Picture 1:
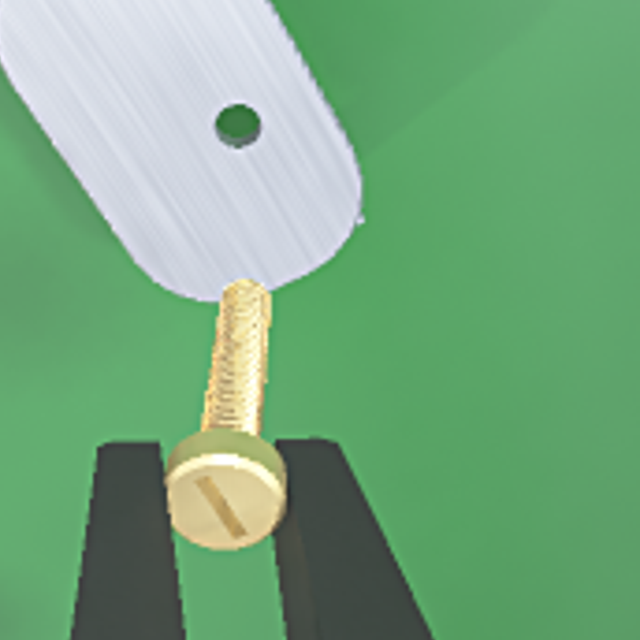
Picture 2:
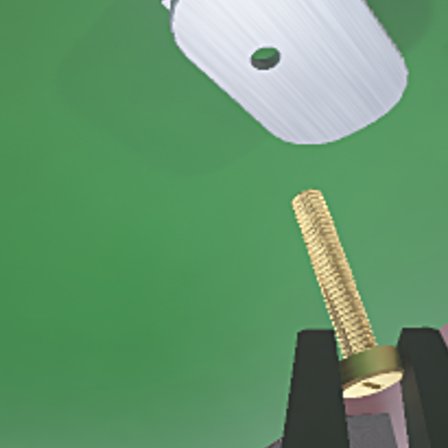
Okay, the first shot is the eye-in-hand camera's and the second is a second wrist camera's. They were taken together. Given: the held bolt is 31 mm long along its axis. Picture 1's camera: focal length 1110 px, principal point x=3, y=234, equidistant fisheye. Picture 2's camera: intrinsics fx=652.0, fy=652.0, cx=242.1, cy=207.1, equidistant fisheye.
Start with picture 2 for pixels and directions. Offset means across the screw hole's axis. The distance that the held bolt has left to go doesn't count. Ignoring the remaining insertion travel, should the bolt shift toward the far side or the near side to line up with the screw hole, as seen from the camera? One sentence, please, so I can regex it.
It should shift toward the far side.
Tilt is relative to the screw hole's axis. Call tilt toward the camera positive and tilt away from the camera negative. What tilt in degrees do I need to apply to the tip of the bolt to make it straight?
-3°
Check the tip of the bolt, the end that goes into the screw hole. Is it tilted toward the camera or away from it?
Toward the camera
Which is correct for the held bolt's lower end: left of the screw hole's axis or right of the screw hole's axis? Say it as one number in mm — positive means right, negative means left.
0.6
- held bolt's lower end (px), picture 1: x=245, y=299
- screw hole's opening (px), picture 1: x=238, y=126
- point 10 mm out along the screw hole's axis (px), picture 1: x=240, y=161
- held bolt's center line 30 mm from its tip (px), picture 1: x=222, y=502
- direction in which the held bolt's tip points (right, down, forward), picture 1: [0.24, -0.46, 0.86]
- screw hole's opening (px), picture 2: x=265, y=58
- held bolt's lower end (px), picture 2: x=306, y=198
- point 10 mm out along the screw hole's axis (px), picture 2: x=275, y=95
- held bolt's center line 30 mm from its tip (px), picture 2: x=370, y=381
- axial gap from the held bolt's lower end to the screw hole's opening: 35.0 mm
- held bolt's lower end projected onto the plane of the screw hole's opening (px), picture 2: x=265, y=47
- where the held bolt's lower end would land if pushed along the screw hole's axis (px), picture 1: x=236, y=146
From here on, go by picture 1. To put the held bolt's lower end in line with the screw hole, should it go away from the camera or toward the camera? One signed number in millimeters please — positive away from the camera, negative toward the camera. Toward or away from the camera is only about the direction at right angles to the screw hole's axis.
-2.7
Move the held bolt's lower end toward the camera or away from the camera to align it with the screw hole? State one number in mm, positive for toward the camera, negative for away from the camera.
2.7
